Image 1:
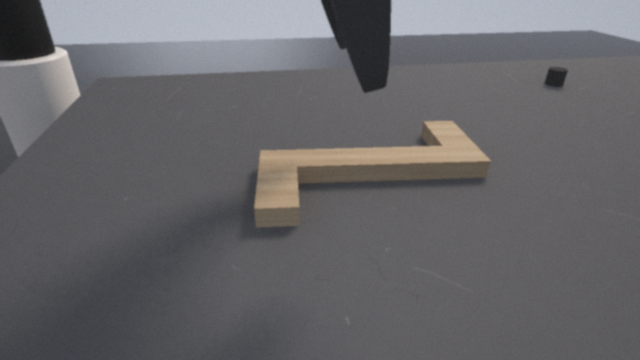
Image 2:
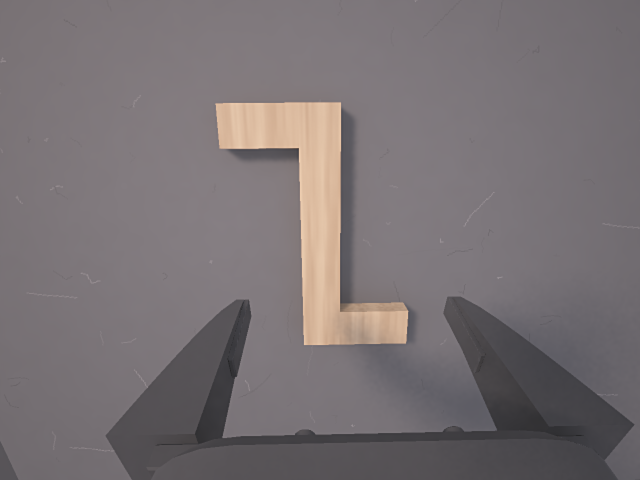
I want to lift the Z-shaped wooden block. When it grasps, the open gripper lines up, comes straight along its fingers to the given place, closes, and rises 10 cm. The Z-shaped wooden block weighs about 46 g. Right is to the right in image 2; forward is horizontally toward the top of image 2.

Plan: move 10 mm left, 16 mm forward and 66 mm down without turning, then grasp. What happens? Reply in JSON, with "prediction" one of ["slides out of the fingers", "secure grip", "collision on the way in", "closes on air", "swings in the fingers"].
{"prediction": "secure grip"}
